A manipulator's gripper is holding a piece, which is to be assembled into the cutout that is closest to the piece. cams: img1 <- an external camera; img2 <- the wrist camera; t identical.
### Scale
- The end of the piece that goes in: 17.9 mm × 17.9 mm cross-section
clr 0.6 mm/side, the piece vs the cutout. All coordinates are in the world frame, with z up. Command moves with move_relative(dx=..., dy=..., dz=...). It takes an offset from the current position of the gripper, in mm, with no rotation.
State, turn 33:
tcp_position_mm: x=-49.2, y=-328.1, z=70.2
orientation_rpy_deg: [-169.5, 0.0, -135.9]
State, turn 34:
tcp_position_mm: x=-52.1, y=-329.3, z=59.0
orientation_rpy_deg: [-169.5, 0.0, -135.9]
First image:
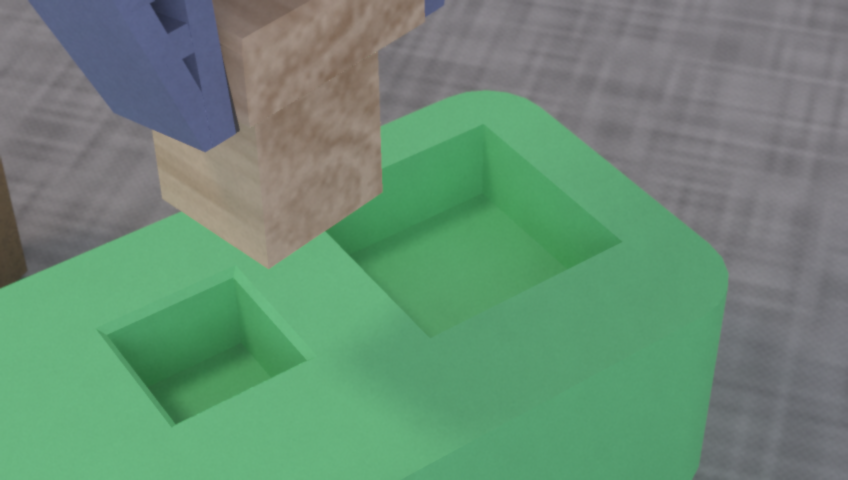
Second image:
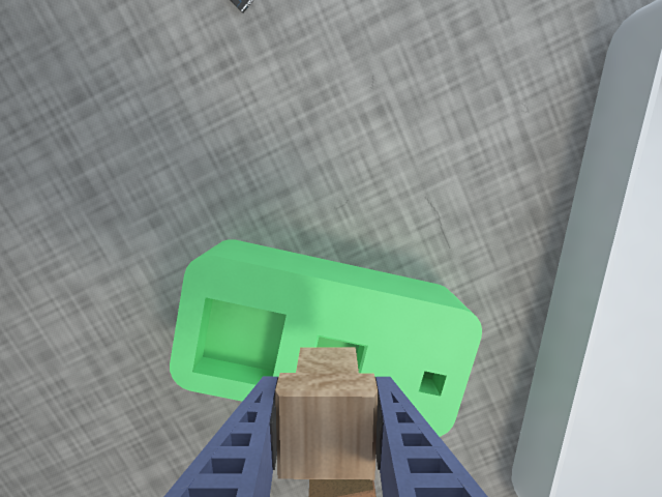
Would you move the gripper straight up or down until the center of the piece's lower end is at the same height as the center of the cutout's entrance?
move_relative(dx=0.0, dy=0.0, dz=-29.4)
